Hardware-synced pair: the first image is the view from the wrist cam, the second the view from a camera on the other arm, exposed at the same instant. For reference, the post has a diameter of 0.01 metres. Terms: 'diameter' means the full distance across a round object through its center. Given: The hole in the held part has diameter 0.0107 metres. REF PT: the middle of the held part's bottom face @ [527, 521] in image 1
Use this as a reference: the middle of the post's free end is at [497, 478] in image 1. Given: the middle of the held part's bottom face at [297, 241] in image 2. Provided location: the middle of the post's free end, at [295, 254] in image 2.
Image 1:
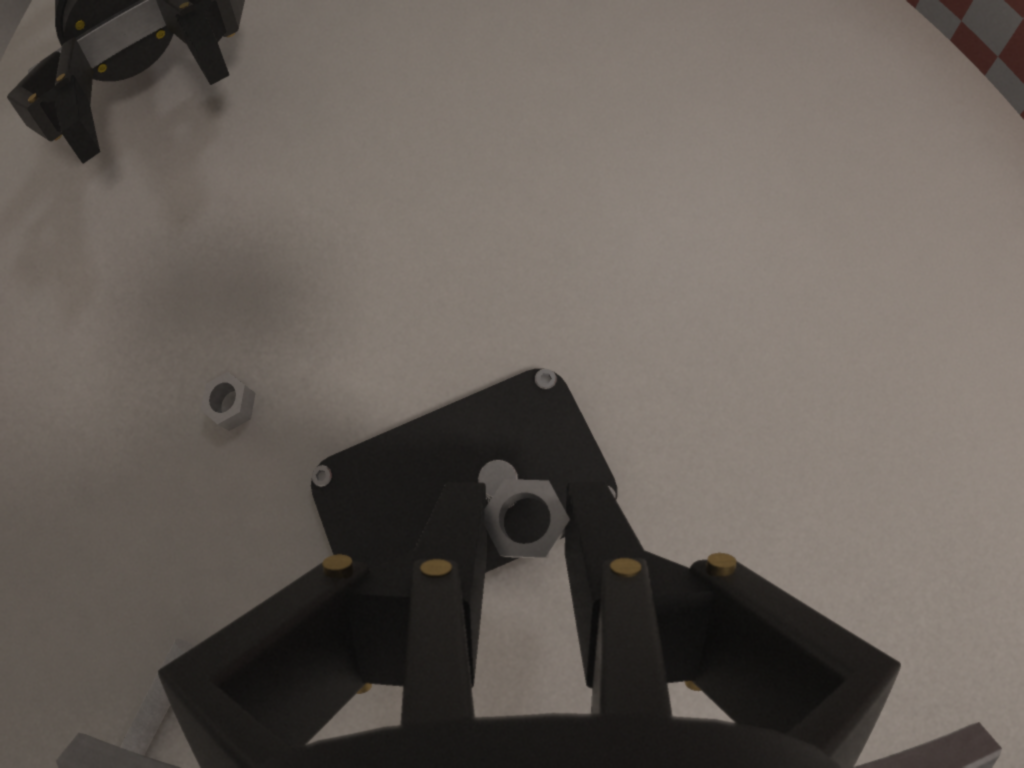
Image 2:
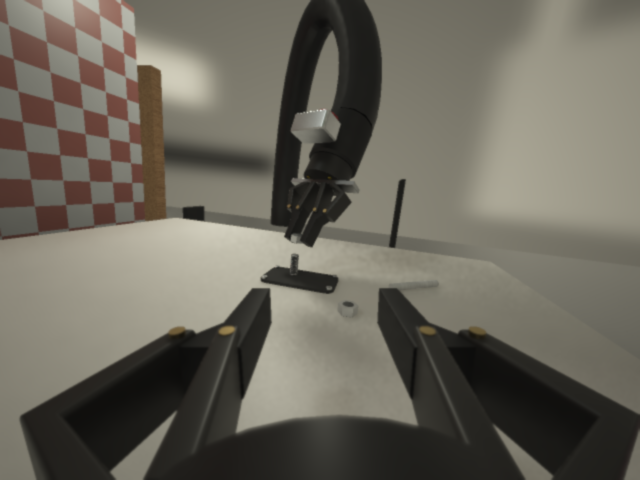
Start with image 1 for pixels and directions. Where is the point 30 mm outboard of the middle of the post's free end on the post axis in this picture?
[489, 452]
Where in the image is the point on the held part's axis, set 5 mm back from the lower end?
[526, 519]
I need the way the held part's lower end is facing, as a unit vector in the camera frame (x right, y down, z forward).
[0.10, 0.34, 0.93]
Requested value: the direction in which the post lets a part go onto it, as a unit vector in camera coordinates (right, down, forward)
[0.02, 0.35, 0.94]
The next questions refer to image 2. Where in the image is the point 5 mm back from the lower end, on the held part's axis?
[298, 237]
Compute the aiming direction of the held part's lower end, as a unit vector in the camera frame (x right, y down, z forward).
[-0.15, 0.96, 0.25]
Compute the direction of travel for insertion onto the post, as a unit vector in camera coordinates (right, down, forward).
[-0.09, 0.97, 0.21]
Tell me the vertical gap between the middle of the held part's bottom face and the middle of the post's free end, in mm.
13
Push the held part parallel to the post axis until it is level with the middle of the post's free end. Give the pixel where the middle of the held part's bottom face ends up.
[297, 251]
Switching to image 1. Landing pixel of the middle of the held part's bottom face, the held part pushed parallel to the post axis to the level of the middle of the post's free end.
[528, 526]
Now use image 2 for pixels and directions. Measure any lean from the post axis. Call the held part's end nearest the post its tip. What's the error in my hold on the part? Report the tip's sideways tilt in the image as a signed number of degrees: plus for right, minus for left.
-3°
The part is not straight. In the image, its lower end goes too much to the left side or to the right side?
left
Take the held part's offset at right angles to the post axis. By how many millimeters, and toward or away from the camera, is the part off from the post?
14 mm away from the camera.
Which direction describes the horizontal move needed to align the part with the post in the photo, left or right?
Left
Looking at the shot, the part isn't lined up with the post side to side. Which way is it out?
Right
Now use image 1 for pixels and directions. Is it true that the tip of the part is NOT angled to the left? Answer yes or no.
yes
